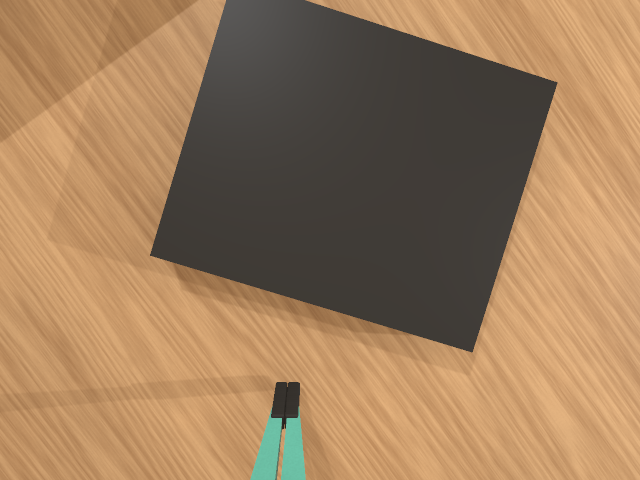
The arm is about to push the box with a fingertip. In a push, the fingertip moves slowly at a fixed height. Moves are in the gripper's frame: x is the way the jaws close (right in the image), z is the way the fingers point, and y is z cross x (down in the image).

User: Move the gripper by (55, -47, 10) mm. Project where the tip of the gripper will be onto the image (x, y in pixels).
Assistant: (409, 285)

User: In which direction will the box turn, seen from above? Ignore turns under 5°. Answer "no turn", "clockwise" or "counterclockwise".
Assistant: counterclockwise

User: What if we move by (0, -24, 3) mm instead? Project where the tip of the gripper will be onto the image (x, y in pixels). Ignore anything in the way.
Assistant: (288, 337)

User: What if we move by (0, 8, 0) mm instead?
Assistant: (288, 404)

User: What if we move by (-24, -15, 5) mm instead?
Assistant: (235, 353)

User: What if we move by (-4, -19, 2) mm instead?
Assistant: (278, 349)
